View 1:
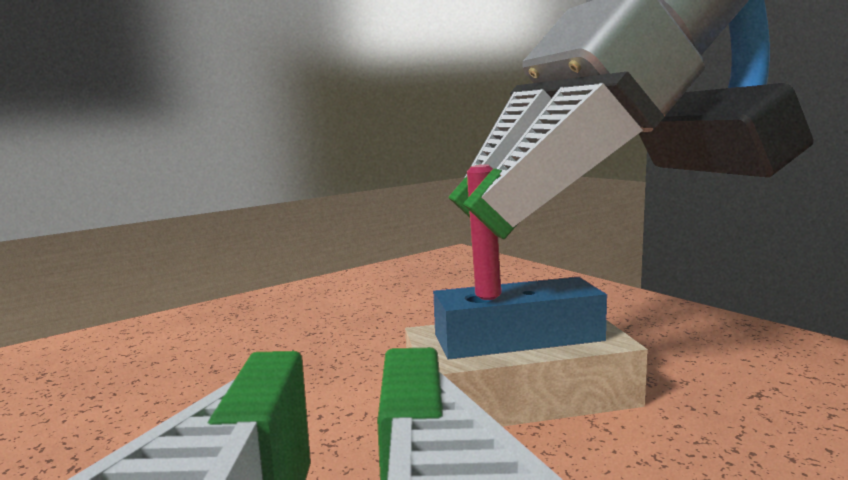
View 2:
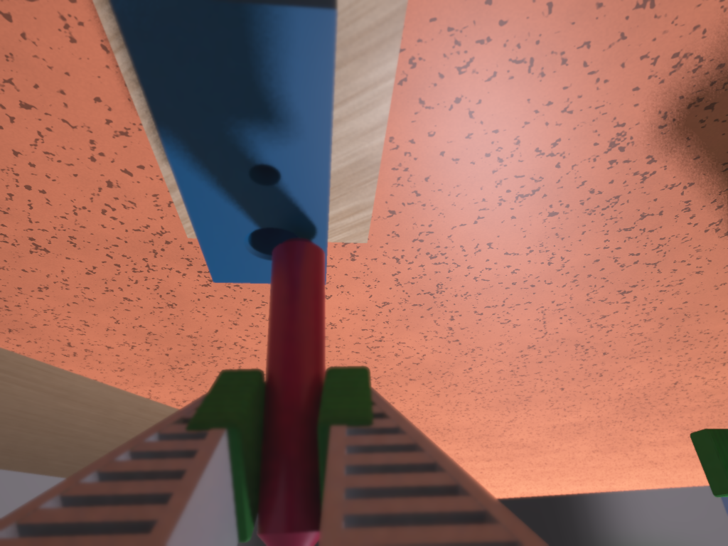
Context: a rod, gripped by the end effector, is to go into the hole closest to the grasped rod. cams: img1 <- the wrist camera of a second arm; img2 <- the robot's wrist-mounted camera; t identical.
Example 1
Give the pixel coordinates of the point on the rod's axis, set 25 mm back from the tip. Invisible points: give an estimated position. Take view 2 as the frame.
[296, 360]

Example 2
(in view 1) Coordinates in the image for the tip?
[488, 297]

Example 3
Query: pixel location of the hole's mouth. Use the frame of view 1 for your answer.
[479, 297]

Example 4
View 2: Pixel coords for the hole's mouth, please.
[274, 245]

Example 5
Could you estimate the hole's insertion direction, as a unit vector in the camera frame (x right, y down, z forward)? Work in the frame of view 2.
[-0.03, -0.86, 0.51]

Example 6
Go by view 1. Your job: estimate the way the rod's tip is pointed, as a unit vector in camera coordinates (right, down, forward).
[0.09, 0.96, 0.25]

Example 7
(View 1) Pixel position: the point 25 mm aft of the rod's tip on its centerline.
[485, 240]

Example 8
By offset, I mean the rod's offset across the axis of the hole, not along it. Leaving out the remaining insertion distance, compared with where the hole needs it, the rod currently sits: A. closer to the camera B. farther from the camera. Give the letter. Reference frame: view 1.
A

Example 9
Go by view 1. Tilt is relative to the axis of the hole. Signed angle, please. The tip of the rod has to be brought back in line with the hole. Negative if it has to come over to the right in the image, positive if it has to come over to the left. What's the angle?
2°

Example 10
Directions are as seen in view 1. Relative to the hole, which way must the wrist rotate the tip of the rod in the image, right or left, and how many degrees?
Left, 2 degrees

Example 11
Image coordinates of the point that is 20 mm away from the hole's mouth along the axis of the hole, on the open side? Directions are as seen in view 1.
[478, 253]

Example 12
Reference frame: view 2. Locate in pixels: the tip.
[298, 246]

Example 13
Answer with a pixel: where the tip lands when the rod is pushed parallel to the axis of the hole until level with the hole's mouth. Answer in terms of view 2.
[299, 239]

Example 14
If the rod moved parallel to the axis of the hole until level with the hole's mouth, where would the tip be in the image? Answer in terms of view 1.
[488, 301]
